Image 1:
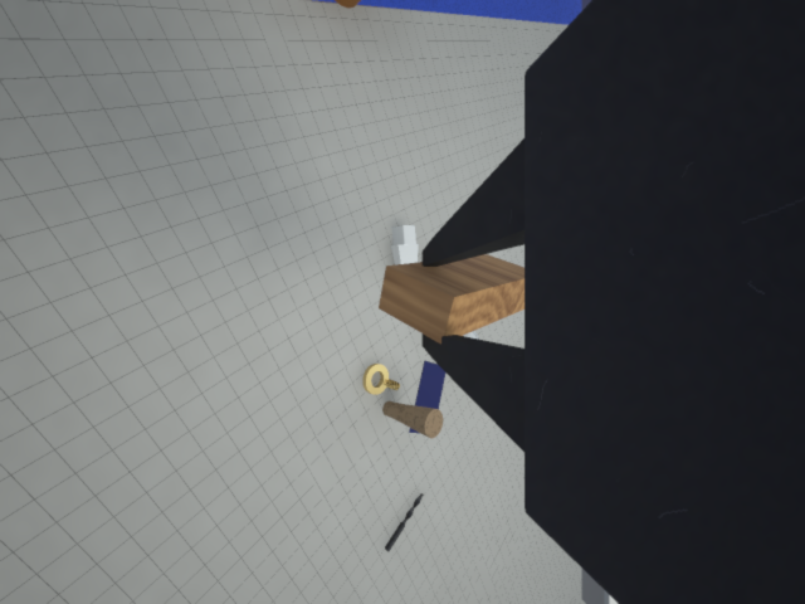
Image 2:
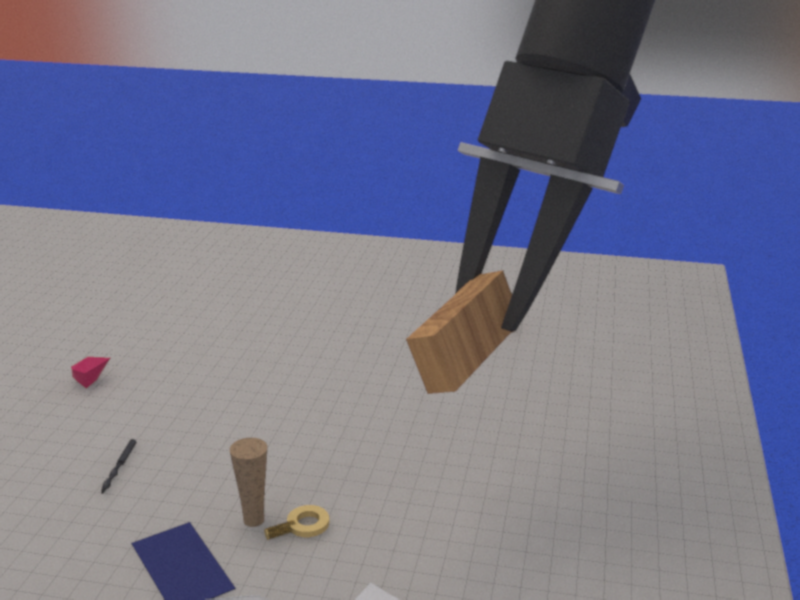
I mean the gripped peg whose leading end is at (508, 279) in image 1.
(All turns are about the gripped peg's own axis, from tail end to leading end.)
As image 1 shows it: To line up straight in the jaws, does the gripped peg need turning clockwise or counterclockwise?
counterclockwise

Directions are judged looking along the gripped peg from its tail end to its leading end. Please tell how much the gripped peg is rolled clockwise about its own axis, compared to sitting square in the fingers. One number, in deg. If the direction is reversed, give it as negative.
22.7

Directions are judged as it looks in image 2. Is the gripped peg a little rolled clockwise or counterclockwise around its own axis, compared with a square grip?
counterclockwise
